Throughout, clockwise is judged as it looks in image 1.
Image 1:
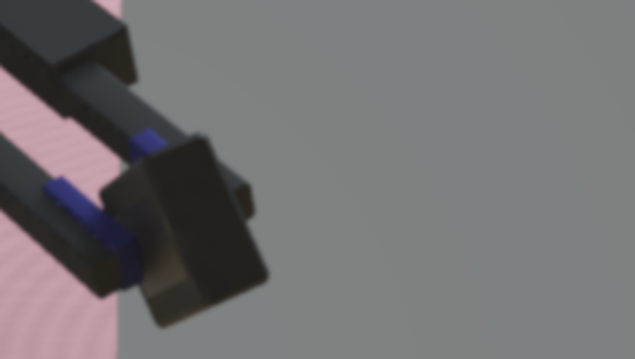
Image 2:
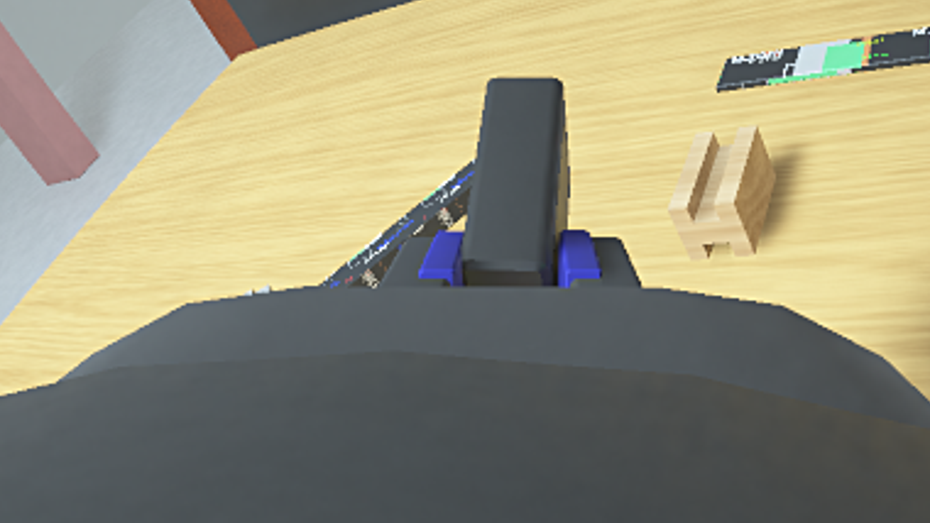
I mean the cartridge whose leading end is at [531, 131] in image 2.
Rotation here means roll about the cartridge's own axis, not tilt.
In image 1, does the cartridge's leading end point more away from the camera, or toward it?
Toward

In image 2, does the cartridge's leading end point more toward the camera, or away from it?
Away

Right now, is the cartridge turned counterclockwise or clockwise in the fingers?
Clockwise
